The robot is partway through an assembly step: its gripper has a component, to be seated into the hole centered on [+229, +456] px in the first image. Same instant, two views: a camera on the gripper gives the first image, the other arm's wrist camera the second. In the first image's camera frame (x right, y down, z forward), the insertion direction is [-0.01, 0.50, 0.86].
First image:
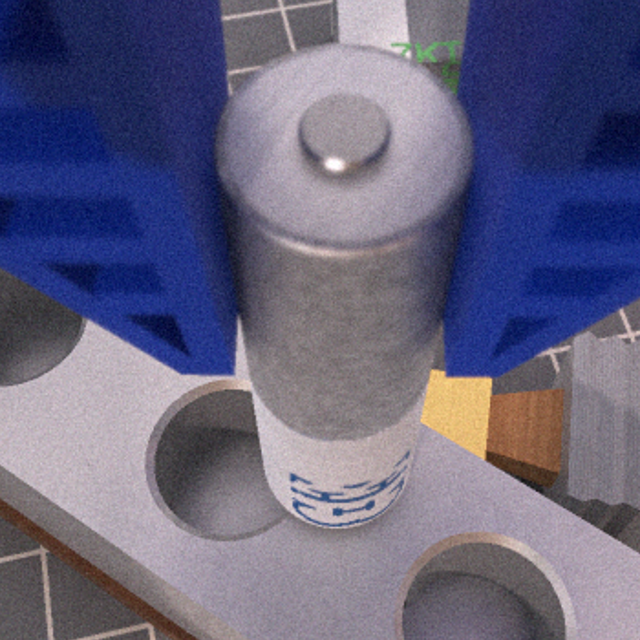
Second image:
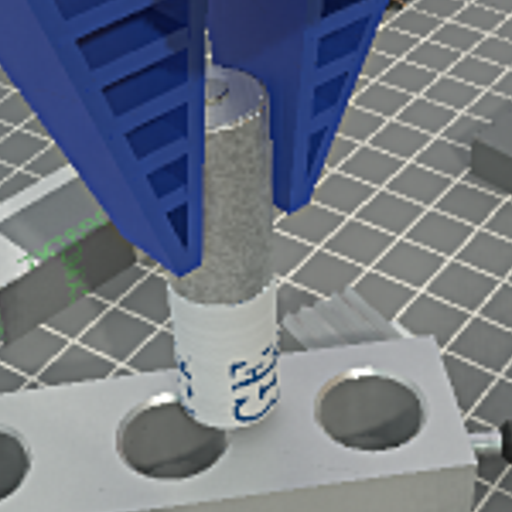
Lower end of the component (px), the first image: (337, 456)
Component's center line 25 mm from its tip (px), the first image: (339, 373)
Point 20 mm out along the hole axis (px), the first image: (214, 394)
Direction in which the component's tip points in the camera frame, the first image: [-0.01, 0.50, 0.86]
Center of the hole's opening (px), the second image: (173, 435)
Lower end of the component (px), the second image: (230, 393)
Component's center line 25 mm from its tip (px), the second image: (222, 291)
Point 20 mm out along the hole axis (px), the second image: (162, 356)
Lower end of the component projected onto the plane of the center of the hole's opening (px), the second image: (230, 399)
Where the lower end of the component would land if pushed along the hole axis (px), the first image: (337, 460)
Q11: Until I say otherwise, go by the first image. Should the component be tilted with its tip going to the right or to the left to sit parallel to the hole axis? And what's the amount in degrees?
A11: 0°
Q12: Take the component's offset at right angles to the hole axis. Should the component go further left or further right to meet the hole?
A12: left
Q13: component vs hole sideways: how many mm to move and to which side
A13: 13 mm, left
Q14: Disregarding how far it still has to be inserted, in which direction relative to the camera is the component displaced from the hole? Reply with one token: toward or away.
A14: toward
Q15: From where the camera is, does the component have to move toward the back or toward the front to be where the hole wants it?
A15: back
